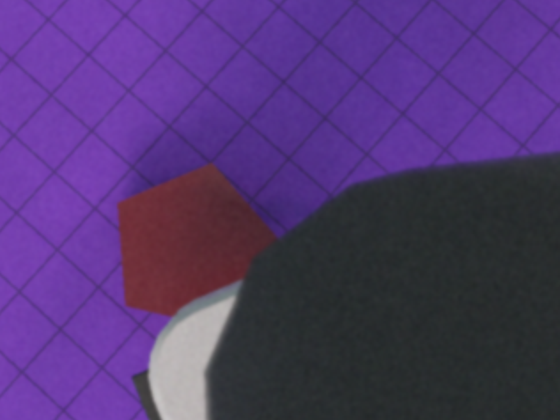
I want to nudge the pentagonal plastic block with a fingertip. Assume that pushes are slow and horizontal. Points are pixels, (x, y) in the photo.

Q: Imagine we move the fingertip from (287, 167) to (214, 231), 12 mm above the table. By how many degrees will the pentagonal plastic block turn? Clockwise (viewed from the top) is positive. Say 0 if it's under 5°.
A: 0
